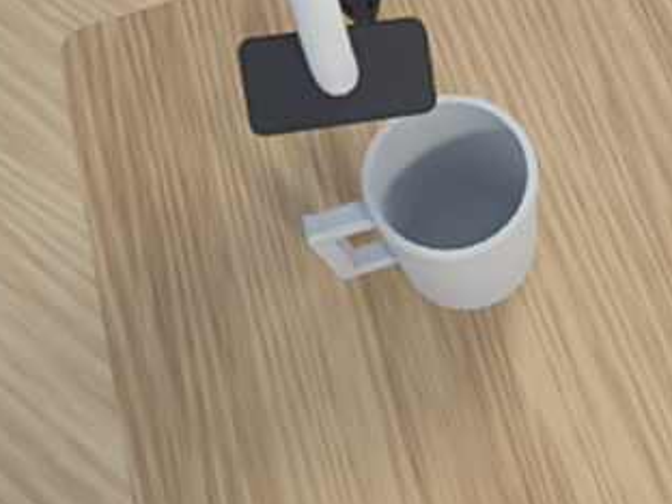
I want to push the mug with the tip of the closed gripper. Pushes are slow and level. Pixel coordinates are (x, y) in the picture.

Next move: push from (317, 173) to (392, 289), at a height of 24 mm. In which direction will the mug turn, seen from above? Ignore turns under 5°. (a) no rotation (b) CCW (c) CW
b
